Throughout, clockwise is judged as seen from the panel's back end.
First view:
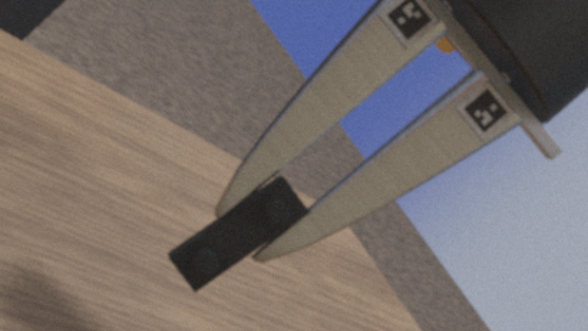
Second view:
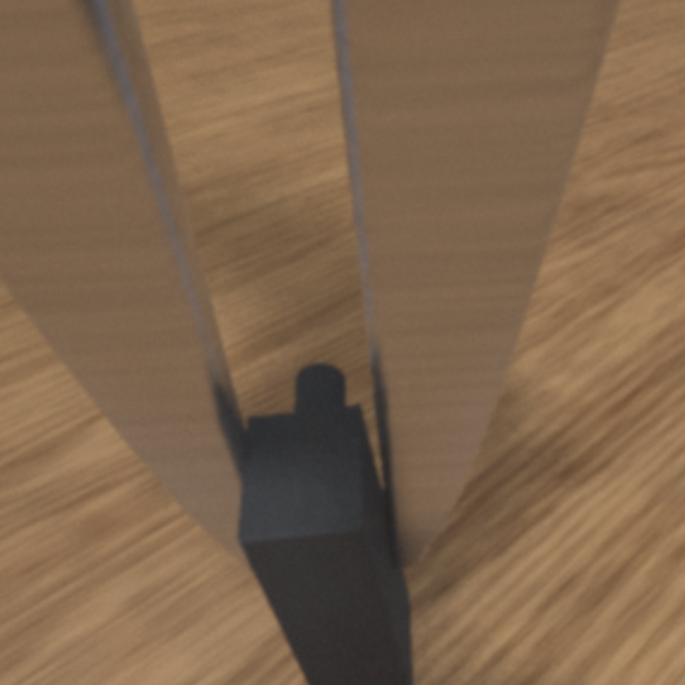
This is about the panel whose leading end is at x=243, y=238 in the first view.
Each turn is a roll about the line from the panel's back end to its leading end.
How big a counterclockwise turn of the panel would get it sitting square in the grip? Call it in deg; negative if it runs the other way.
-5
